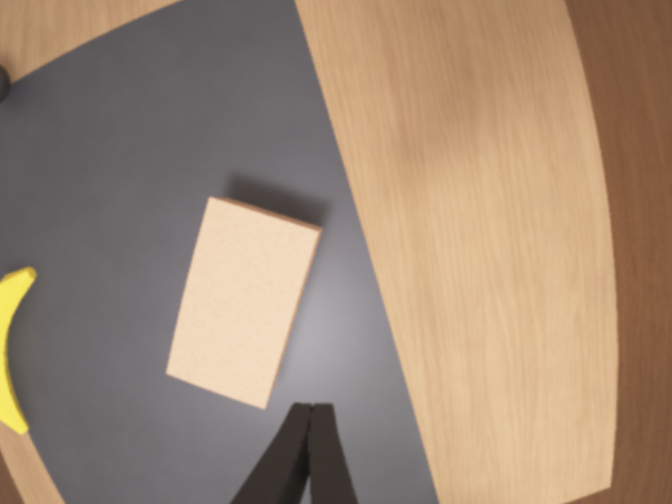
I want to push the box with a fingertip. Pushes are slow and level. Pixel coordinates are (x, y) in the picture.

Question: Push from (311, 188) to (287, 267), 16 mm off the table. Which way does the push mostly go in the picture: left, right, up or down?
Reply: down

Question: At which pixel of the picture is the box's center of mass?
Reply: (243, 301)

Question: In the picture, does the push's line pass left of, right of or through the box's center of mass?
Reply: Right of it

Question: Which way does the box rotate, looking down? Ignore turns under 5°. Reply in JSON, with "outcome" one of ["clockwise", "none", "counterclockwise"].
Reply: {"outcome": "clockwise"}
